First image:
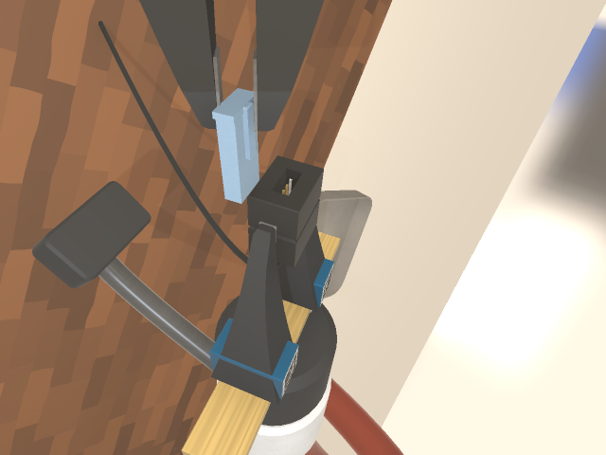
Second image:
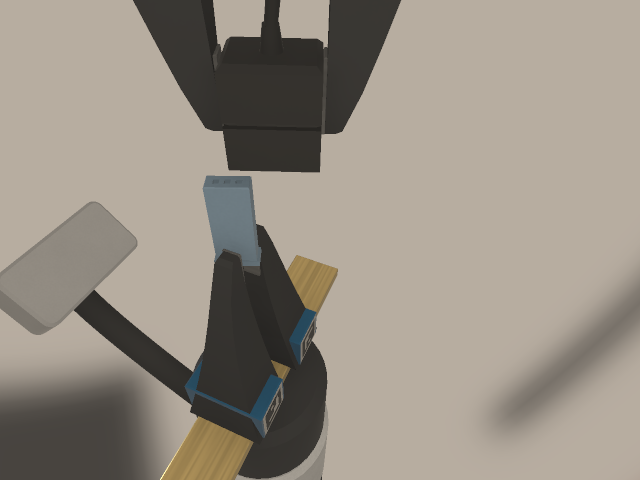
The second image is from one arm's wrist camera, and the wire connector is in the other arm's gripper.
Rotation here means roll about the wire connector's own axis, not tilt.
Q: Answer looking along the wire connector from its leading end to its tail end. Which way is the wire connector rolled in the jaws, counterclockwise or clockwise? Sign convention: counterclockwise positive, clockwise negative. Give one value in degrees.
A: 23
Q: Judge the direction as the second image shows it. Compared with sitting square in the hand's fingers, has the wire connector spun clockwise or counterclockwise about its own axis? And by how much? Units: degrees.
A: counterclockwise, 23°
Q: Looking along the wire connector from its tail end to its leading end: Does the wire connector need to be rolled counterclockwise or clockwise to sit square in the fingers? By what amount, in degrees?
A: counterclockwise, 23°
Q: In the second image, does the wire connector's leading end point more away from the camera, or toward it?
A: toward
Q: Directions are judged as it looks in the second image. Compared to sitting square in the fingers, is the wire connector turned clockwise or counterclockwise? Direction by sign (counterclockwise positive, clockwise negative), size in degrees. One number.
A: 23
